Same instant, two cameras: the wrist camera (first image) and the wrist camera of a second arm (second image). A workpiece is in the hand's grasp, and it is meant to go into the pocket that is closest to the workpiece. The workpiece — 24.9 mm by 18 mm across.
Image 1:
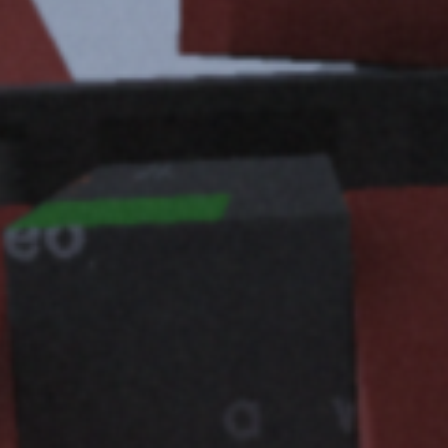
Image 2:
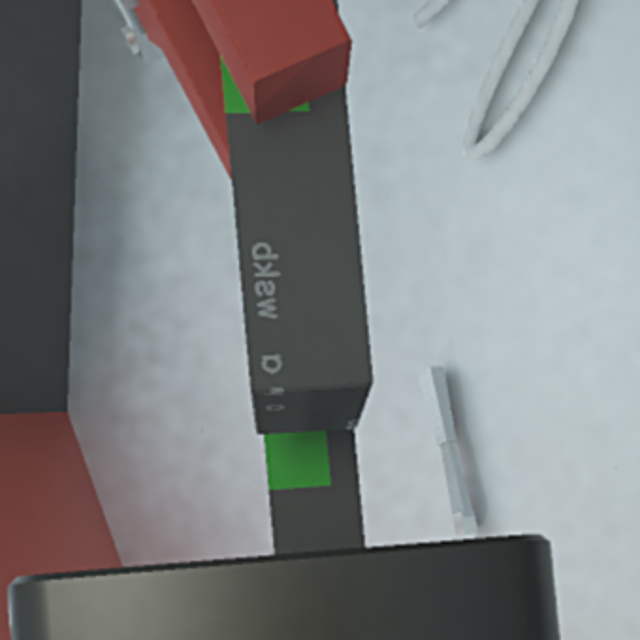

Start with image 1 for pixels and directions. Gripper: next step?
It's lined up and straight, so slide it straight in.
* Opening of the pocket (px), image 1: (222, 205)
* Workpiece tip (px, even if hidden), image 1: (218, 241)
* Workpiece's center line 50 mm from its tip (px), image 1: (191, 321)
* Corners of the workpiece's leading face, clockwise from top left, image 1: (105, 169), (324, 159), (330, 312), (114, 322)
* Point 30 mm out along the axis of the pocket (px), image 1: (210, 233)
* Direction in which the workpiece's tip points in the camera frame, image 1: [-0.01, -0.11, 0.99]
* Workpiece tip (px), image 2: (309, 412)
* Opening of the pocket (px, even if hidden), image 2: (332, 587)
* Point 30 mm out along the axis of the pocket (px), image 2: (316, 402)
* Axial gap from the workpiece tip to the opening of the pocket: 28 mm
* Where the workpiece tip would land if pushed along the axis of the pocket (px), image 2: (325, 587)
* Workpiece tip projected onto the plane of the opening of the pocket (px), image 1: (228, 214)

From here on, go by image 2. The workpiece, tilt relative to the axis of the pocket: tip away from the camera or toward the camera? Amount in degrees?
0 degrees
